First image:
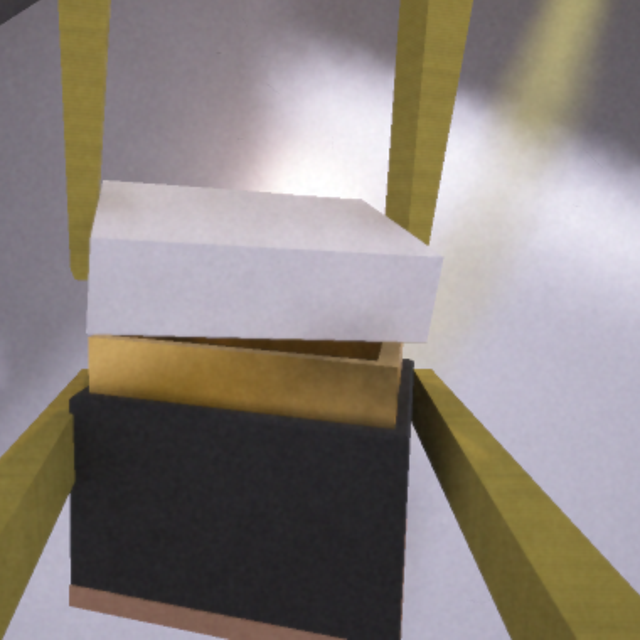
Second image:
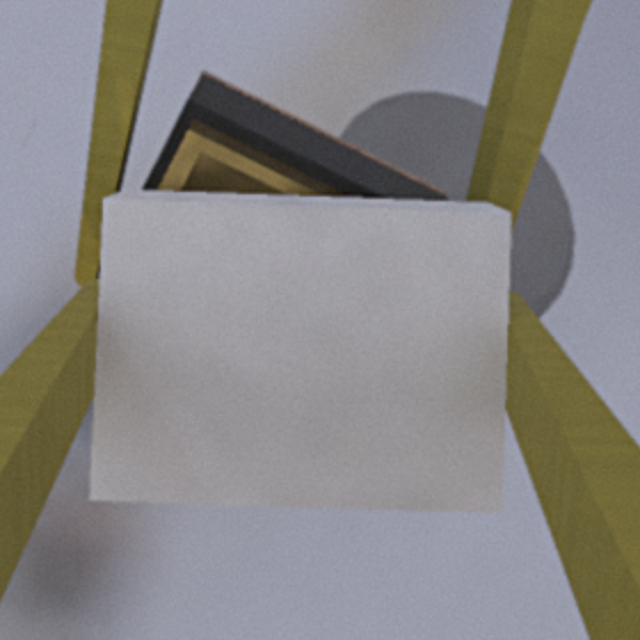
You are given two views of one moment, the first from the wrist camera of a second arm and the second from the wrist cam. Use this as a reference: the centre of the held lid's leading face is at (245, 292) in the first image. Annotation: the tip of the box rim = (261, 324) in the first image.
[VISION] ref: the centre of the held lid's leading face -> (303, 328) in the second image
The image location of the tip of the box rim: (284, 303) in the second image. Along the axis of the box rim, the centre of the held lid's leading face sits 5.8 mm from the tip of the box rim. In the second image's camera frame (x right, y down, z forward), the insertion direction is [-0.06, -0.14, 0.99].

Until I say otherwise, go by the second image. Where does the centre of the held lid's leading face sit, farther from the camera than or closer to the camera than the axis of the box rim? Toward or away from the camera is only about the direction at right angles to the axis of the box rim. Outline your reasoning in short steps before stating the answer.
The second image: leading end at (303, 328), box rim at (284, 303)
The first image: leading end at (245, 292), box rim at (261, 324)
Let g be the gap along the axis, d the offset away from the second image's camera, and s the offset to the right in the second image
s ≈ 2.7 mm
In the second image it looks 4.0 mm out along the axis: 0.37 g + 0.93 d - 0.02 s = 4.0
In the first image it looks 5.9 mm out along the axis: 0.97 g + 0.23 d - 0.08 s = 5.9
Solving: g = 5.8 mm, d = 2.0 mm
Answer: Farther

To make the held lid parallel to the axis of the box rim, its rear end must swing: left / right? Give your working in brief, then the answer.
Leading end at (303, 328)
10 mm back along its center line: (302, 345)
If it were straight, that would be at (306, 357)
The difference has a component of 2.5 px left
At about 7.05 px/mm, that's 2.5 / 7.05 = 0.4 mm
Its rear end leans asin(0.4 / 10) = 2° that way, so its leading end points right
Answer: Right

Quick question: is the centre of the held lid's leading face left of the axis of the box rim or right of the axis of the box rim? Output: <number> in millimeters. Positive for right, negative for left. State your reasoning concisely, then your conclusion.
Leading end at (303, 328), box rim at (284, 303)
Gap along the axis ≈ 5.8 mm
Pushed straight on, it lands at (301, 314)
Its miss has a component of 16.8 px right
Scale that way ≈ 6.29 px/mm
Offset = 16.8 / 6.29 = 2.7 mm
Answer: 2.7

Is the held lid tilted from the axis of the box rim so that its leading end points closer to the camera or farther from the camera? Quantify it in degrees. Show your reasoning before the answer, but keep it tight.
Leading end at (303, 328)
10 mm back along its center line: (302, 345)
If it were straight, that would be at (306, 357)
The difference has a component of 12.0 px closer to the camera
At about 6.67 px/mm, that's 12.0 / 6.67 = 1.8 mm
Its rear end leans asin(1.8 / 10) = 10° that way, so its leading end points farther from the camera
Answer: Farther, 10°

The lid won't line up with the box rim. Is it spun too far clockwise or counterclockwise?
It's spun 25° too far counterclockwise.

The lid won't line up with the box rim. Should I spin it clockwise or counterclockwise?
Spin it 25° clockwise.
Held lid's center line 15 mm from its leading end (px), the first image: (253, 216)
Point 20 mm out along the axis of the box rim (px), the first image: (263, 219)
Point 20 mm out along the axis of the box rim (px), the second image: (287, 358)
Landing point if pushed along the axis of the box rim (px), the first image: (244, 322)
